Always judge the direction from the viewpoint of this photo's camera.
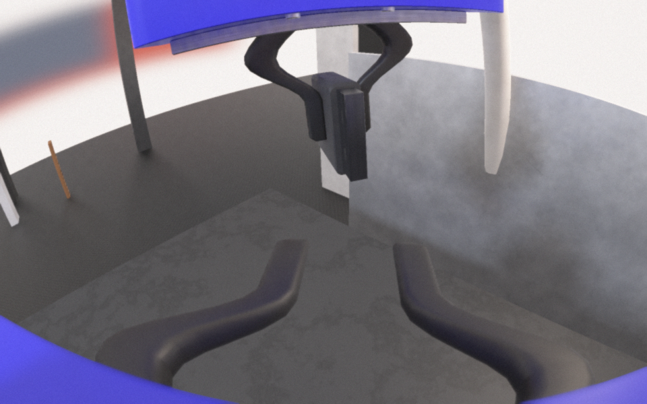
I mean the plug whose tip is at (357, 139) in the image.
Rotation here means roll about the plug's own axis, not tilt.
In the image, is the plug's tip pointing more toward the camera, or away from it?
toward
